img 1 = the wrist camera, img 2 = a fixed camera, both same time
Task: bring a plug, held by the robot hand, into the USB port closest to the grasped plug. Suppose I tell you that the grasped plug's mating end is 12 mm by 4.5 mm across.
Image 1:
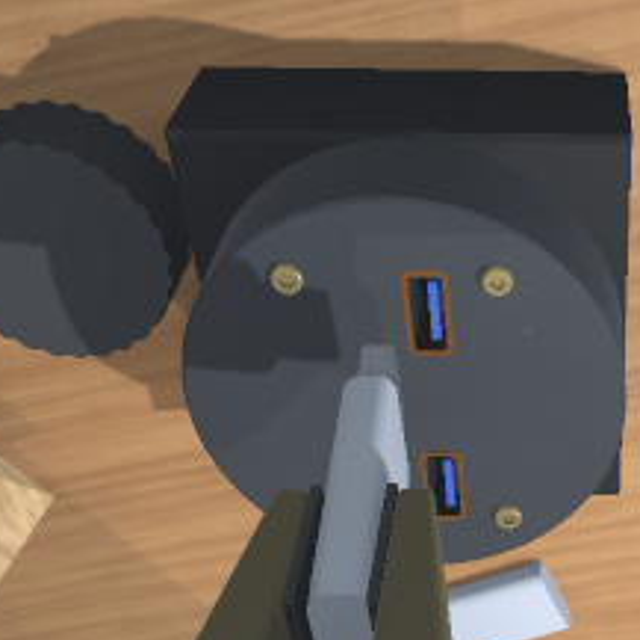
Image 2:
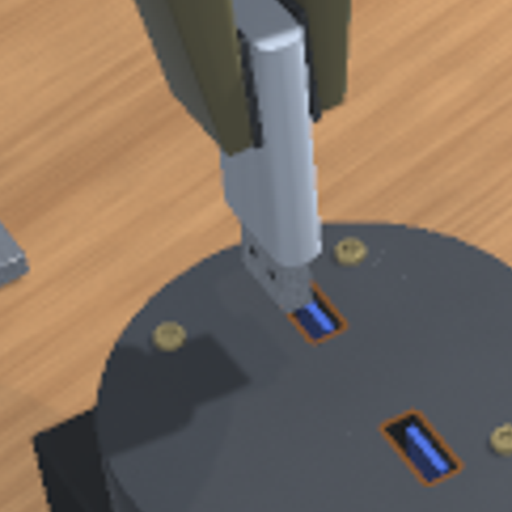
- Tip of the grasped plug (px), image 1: (383, 379)
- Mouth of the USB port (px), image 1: (427, 314)
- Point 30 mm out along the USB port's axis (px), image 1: (408, 434)
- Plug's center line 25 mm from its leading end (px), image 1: (369, 491)
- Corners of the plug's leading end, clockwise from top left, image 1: (362, 344), (394, 343), (404, 413), (374, 414)
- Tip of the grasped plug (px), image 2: (278, 284)
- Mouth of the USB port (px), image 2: (308, 308)
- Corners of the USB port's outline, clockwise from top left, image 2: (272, 289), (302, 275), (344, 326), (314, 341)
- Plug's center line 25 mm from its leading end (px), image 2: (266, 159)
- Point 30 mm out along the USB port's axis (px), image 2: (286, 162)
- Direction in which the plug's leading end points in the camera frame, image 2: [-0.03, 0.65, 0.76]
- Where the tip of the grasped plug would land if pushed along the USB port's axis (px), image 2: (287, 339)
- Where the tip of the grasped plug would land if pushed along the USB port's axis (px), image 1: (392, 336)

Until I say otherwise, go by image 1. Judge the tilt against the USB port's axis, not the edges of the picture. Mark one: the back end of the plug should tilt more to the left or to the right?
left

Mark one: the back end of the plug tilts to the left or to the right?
right

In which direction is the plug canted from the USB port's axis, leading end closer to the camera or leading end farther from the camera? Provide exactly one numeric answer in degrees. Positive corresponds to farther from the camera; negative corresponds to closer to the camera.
0

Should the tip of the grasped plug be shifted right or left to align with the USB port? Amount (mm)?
4.5 mm right

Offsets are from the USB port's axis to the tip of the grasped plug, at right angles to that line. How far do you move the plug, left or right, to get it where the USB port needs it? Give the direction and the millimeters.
4.5 mm right

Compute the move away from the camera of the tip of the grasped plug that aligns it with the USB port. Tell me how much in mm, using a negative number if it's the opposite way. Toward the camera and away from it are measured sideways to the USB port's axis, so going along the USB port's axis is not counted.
-5.0

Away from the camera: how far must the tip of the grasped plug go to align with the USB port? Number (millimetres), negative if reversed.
-5.0

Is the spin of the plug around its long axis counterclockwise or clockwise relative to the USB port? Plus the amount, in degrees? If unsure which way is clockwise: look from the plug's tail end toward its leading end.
2 degrees counterclockwise
